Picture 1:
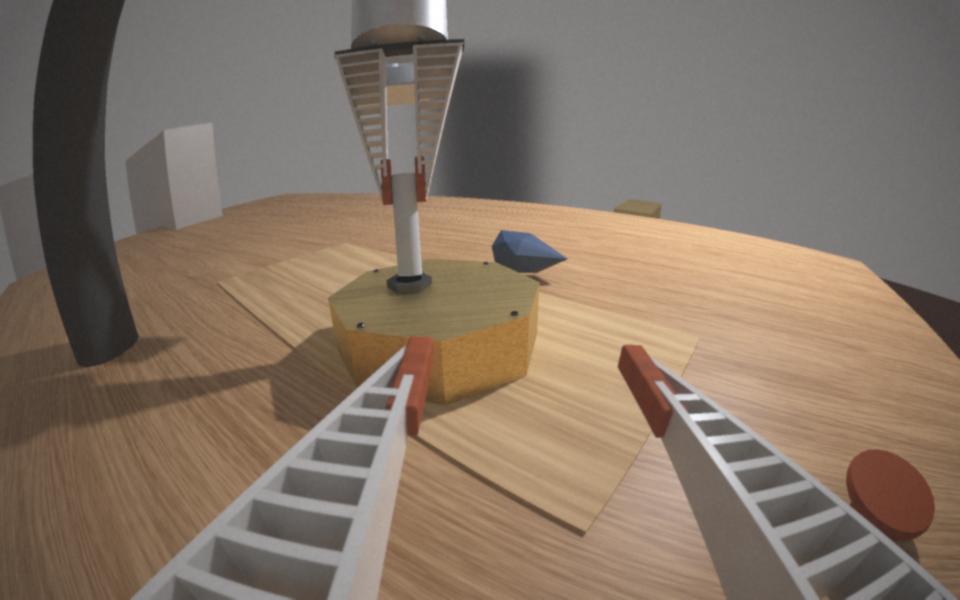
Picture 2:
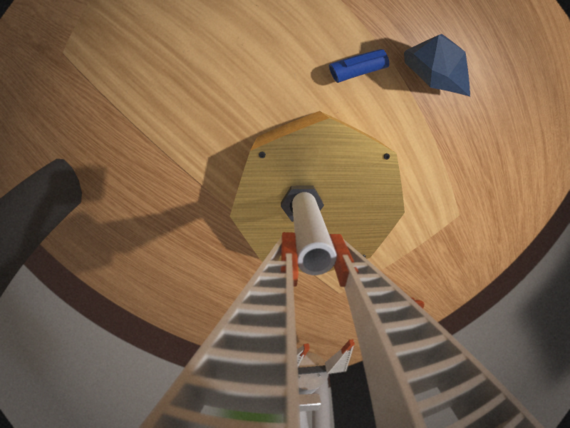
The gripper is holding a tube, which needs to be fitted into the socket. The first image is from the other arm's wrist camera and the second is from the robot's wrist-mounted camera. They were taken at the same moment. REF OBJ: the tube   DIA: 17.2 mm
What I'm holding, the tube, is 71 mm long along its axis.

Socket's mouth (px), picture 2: (302, 206)
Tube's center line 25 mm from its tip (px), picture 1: (407, 239)
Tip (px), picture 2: (304, 203)
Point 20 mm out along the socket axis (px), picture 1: (406, 251)
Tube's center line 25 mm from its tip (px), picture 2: (307, 217)

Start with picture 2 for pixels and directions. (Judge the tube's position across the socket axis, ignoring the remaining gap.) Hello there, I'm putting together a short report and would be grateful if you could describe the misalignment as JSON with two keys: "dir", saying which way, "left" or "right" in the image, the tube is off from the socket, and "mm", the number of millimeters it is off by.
{"dir": "right", "mm": 1.5}

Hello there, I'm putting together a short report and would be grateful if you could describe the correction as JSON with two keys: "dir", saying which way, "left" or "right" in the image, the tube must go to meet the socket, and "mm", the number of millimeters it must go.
{"dir": "left", "mm": 1.5}

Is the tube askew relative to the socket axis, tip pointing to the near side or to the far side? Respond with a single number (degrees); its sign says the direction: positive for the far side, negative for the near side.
11
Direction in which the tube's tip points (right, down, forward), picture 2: [0.00, -0.38, 0.92]
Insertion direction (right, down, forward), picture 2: [-0.01, -0.56, 0.83]

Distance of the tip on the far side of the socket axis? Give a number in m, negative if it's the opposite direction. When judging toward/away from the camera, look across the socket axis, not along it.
-0.0030

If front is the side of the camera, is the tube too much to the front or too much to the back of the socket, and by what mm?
Too much to the front, 3.0 mm.
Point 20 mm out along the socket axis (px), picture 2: (304, 221)
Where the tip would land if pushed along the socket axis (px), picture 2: (304, 202)
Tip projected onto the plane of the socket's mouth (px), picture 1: (410, 276)
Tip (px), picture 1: (410, 274)
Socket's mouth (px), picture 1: (408, 278)

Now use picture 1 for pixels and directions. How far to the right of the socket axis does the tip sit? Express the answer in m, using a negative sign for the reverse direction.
0.0012

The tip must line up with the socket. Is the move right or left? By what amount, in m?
0.0012 m left
